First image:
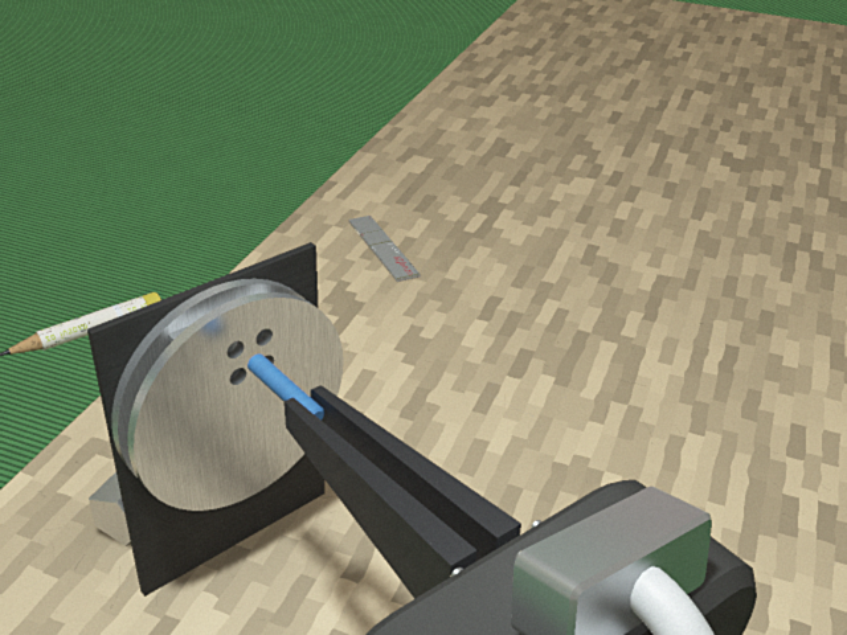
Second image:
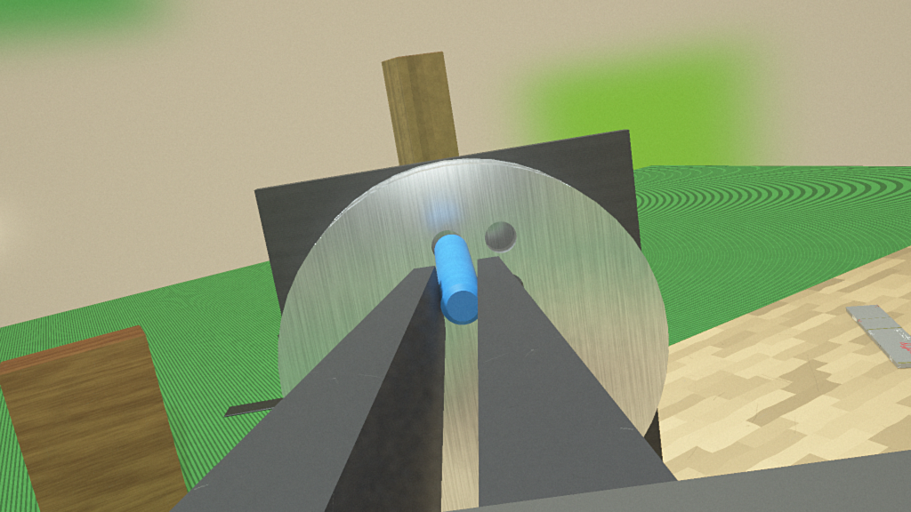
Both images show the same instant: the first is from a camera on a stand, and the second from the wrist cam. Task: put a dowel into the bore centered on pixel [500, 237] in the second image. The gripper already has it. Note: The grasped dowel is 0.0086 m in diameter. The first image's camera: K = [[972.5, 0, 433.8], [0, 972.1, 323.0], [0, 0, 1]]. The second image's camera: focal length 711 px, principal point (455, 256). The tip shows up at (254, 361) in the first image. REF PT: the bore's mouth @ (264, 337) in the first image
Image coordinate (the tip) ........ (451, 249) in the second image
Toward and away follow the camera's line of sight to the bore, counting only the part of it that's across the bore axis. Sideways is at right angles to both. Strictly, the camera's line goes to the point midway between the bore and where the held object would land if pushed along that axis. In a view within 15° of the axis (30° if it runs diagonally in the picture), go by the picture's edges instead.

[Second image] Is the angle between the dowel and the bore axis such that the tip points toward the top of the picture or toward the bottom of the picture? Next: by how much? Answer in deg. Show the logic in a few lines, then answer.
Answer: Tip at (451, 249)
30 mm back along its center line: (458, 284)
If it were straight, that would be at (457, 278)
The difference has a component of 6.0 px toward the bottom of the picture
At about 4.52 px/mm, that's 6.0 / 4.52 = 1.3 mm
Its rear end leans asin(1.3 / 30) = 2° that way, so its tip points toward the top of the picture
Answer: up, 2°
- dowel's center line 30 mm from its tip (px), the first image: (295, 398)
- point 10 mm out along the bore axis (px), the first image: (277, 347)
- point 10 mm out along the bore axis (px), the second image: (505, 244)
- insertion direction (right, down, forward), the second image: [-0.05, -0.21, 0.98]
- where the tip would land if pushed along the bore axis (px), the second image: (448, 239)
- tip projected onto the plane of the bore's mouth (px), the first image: (236, 346)
